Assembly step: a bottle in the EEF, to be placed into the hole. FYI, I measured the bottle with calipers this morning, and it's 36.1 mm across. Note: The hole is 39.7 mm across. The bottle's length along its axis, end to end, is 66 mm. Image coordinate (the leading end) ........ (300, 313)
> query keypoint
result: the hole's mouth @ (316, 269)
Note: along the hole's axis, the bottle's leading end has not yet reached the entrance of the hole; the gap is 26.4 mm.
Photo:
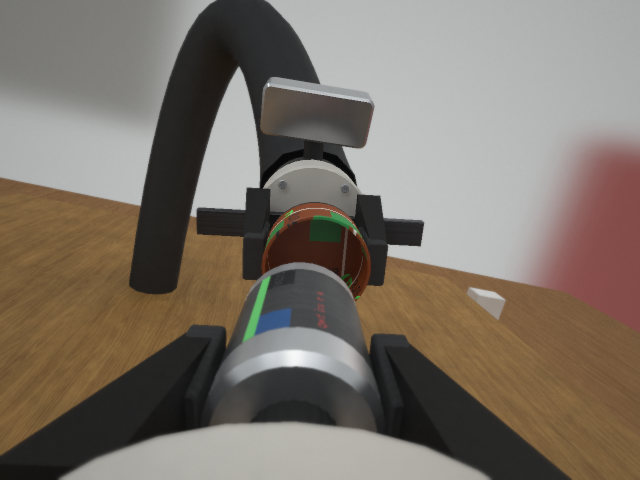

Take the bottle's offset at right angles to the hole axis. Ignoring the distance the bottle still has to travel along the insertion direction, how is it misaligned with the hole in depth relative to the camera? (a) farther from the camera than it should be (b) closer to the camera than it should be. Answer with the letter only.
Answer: a
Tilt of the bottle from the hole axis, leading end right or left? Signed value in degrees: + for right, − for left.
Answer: 1
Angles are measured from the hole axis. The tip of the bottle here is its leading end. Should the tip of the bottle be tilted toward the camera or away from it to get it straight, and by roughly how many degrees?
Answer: Toward the camera, 2°
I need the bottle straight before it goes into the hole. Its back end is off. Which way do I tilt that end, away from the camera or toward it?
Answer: Away from the camera.
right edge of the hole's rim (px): (367, 266)
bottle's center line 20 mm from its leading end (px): (298, 345)
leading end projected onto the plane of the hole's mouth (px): (300, 281)
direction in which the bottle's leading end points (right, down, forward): [-0.02, -0.27, 0.96]
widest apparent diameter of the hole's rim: 103 px
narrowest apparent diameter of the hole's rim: 95 px
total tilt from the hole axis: 2°
